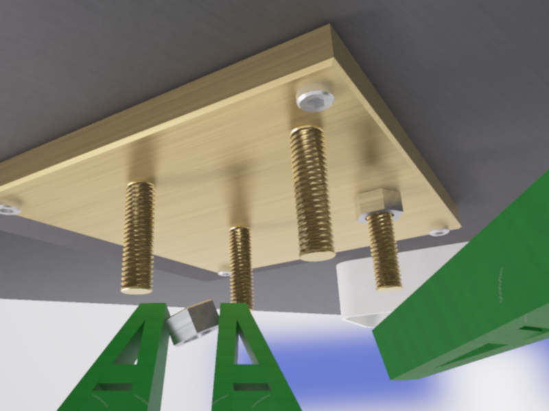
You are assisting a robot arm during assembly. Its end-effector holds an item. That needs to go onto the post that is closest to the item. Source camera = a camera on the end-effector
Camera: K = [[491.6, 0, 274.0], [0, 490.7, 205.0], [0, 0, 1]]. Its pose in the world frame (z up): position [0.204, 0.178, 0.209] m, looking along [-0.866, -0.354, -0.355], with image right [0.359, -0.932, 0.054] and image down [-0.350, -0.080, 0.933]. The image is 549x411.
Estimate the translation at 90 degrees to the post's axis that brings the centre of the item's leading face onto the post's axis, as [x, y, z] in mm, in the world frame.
[-1.0, 9.9, 0.0]
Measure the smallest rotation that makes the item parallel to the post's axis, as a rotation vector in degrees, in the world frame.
[-22, -5, 0]
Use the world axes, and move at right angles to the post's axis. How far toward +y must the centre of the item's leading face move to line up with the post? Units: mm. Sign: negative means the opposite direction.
+9.9
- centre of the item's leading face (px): (189, 310)
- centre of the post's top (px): (136, 291)
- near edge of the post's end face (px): (136, 288)
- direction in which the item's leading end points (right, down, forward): [-0.42, -0.87, 0.27]
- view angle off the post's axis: 78.7°
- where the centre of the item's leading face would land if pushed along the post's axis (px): (189, 291)
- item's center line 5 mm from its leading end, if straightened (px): (189, 337)
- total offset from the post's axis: 9.9 mm
